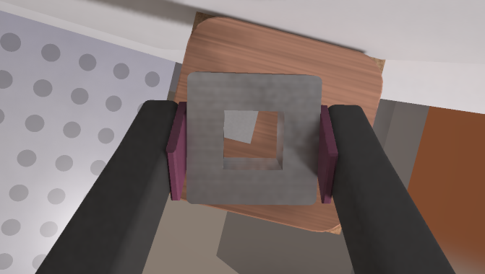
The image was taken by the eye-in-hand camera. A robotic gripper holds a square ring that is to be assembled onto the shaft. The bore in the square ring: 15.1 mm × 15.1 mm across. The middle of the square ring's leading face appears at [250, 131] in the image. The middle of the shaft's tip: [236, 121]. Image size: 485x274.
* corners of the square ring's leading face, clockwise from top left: [192, 70], [311, 74], [306, 189], [191, 188]
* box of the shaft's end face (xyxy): [213, 98, 259, 143]
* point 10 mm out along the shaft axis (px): [236, 122]
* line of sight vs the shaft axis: 2°
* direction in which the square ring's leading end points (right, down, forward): [-0.07, -0.15, 0.99]
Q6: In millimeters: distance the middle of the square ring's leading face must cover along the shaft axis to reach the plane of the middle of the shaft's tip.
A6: Unclear when looking along the axis: about 2 to 18 mm. A look from the side would help.
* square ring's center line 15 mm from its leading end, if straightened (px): [251, 134]
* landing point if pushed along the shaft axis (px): [249, 129]
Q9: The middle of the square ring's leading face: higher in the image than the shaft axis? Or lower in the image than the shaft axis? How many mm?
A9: lower, 3 mm
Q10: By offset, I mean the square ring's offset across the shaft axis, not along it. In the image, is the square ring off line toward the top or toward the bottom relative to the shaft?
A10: Toward the bottom
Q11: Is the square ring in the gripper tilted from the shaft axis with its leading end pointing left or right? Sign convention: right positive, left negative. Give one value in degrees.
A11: -2
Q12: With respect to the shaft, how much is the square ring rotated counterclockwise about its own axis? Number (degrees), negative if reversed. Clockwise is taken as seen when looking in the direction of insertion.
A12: 13
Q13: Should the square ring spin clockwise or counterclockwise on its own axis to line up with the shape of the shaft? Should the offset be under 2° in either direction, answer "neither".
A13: clockwise
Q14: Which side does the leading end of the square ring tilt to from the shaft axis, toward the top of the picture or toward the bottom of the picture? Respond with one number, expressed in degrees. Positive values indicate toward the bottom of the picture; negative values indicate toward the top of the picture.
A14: -6
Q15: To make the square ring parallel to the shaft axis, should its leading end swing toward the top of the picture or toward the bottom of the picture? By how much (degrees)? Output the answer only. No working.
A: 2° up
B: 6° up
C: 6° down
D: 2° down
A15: C
